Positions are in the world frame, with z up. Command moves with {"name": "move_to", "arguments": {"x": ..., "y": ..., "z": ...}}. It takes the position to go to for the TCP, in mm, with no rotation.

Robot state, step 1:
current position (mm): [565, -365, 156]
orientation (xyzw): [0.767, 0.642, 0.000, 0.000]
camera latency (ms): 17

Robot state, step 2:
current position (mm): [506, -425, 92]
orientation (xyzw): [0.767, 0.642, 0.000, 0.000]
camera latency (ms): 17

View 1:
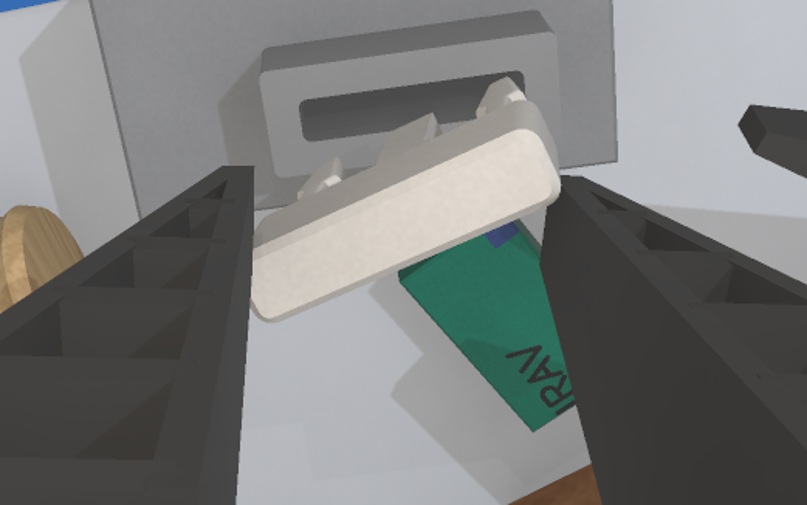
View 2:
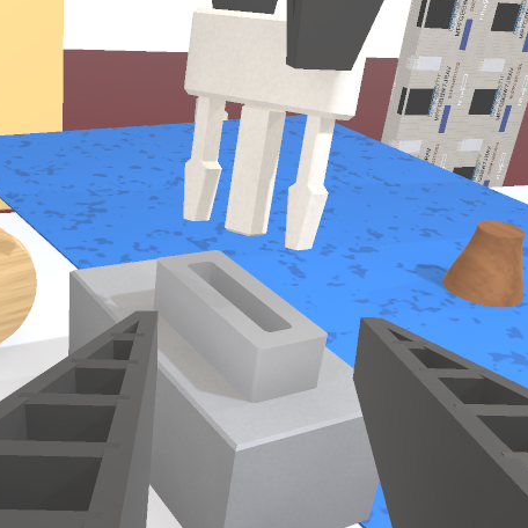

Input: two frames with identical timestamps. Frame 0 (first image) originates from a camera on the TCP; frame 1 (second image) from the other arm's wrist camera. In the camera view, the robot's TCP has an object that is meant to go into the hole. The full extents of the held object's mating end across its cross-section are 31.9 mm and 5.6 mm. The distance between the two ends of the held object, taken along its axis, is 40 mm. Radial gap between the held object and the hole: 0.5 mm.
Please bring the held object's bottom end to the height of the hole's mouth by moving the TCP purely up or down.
{"name": "move_to", "arguments": {"x": 506, "y": -425, "z": 78}}
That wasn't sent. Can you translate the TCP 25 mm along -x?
{"name": "move_to", "arguments": {"x": 481, "y": -425, "z": 92}}
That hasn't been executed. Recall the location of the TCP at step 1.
[565, -365, 156]
